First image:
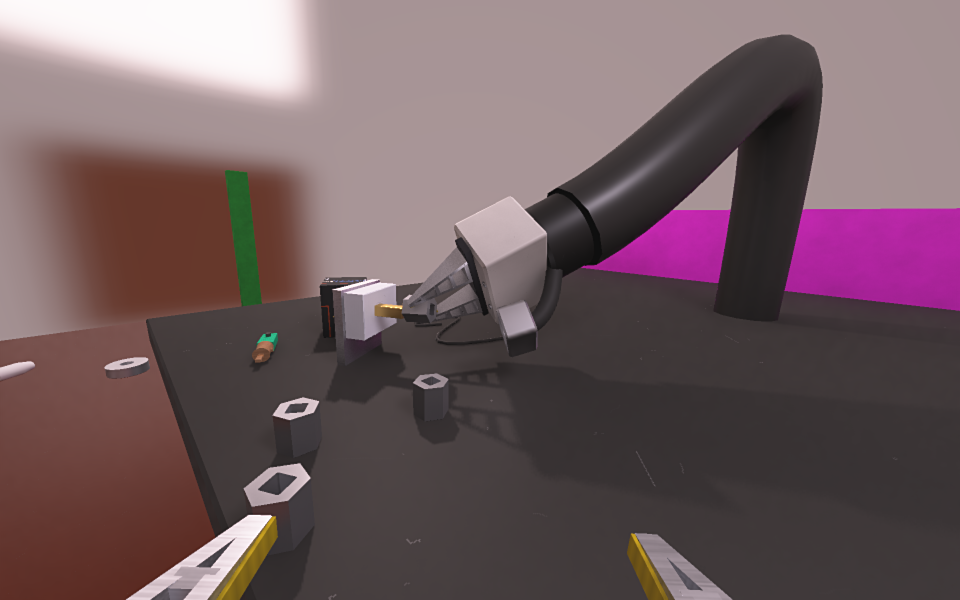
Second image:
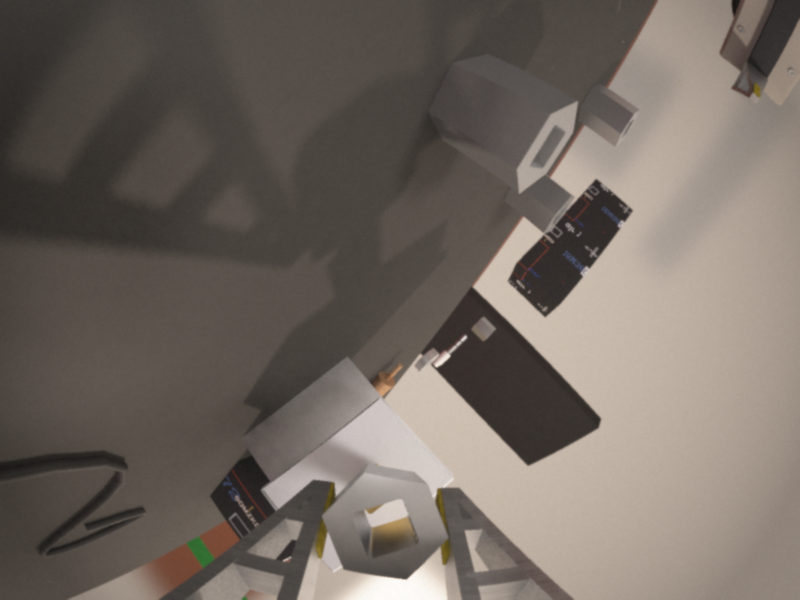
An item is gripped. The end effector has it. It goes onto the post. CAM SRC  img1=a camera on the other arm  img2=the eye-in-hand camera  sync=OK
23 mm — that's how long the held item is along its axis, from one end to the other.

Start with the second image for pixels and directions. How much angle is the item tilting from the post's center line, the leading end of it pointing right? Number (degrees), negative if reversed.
-2

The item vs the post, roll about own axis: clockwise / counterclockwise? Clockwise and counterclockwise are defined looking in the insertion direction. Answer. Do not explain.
Clockwise

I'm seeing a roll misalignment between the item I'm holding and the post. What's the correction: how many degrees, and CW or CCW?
22° CCW

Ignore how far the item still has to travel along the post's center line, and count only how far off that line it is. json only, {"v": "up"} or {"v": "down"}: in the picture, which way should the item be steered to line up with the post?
{"v": "up"}

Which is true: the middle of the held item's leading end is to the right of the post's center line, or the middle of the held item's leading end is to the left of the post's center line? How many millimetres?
Right, 3.0 mm

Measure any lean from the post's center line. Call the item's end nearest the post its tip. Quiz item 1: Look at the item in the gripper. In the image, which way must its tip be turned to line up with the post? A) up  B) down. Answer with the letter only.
B

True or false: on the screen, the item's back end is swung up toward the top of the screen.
False
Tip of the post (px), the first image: x=404, y=312
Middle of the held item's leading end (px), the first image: x=407, y=308
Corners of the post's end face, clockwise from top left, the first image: x=401, y=308, x=406, y=305, x=406, y=316, x=401, y=319
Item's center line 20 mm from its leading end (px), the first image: x=429, y=309
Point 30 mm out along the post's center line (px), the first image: x=436, y=315
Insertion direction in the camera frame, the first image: [-0.96, -0.09, 0.27]
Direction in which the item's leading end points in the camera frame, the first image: [-0.96, -0.04, 0.28]
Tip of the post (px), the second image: x=371, y=491
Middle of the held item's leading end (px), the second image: x=383, y=505
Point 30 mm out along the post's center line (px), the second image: x=363, y=514
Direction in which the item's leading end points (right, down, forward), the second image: [-0.07, 0.42, 0.91]
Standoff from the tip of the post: 3.7 mm
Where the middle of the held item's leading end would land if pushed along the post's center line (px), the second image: x=383, y=502
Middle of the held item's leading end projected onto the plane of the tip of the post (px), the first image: x=403, y=307

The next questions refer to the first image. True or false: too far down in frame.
False

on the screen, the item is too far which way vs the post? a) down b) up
b
